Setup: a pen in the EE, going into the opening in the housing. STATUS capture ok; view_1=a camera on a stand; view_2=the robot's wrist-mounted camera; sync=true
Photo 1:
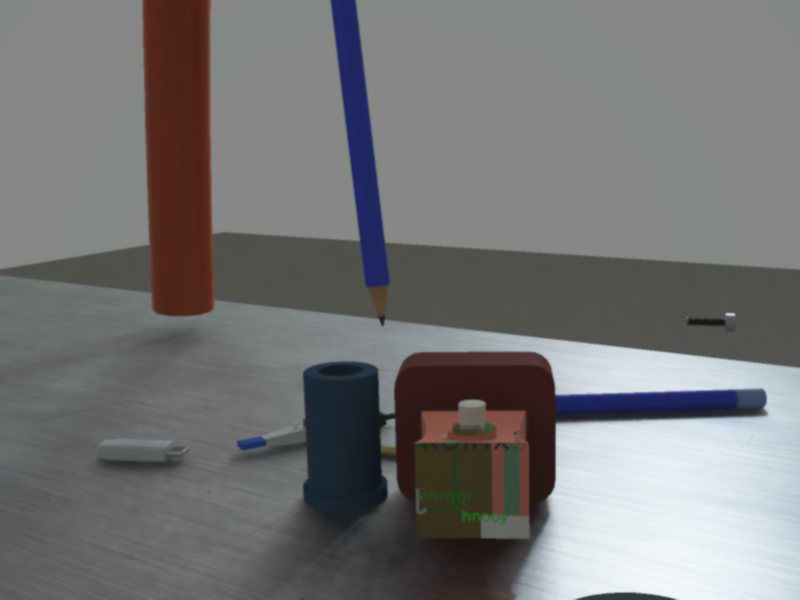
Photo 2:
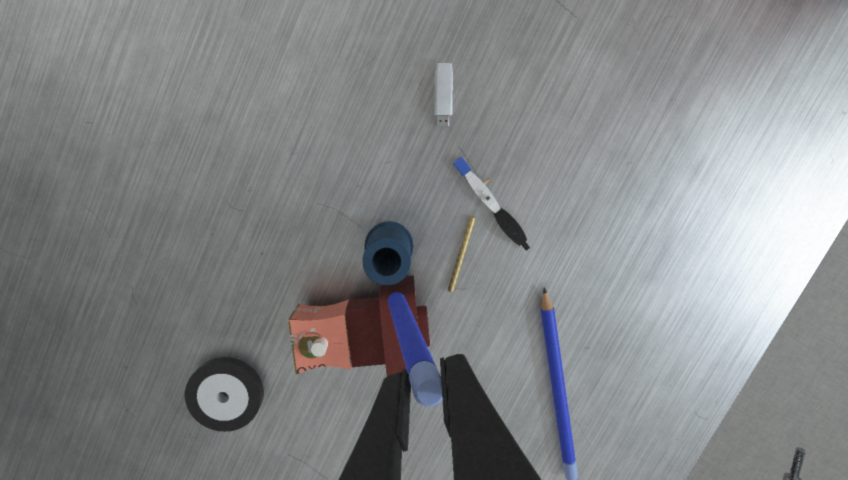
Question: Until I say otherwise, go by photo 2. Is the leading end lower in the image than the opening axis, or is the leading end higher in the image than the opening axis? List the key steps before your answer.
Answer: Leading end at [394, 295], opening at [386, 261]
Gap along the axis ≈ 15.8 mm
Pushed straight in, it lands at [395, 287]
Its miss has a component of 26.0 px toward the bottom of the picture
Scale that way ≈ 1.69 px/mm
Offset = 26.0 / 1.69 = 15.4 mm
=> Lower

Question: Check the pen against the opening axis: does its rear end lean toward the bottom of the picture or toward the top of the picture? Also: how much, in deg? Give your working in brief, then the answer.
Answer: Leading end at [394, 295]
50 mm back along its center line: [402, 316]
If it were straight, that would be at [392, 327]
The difference has a component of 11.1 px toward the top of the picture
At about 2.1 px/mm, that's 11.1 / 2.1 = 5.3 mm
Its rear end leans asin(5.3 / 50) = 6° that way, so its leading end points toward the bottom of the picture
=> Up, 6°
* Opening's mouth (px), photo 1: [340, 370]
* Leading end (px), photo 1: [382, 325]
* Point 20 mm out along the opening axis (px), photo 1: [338, 317]
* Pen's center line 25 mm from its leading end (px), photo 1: [374, 258]
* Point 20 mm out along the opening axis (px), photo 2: [385, 270]
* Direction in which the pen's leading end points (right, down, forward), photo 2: [-0.12, -0.09, 0.99]
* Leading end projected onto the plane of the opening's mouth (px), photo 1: [384, 367]

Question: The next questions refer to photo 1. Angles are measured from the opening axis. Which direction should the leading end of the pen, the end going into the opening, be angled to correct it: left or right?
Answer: left

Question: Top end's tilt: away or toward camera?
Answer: away

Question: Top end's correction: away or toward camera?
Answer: toward
